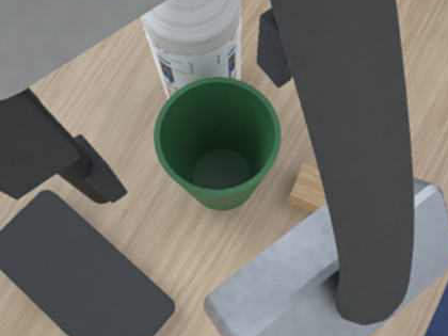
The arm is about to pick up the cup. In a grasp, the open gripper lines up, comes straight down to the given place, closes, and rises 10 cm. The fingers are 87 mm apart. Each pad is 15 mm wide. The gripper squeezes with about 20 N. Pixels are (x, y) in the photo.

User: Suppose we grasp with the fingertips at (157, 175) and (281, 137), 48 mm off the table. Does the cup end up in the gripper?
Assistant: Yes
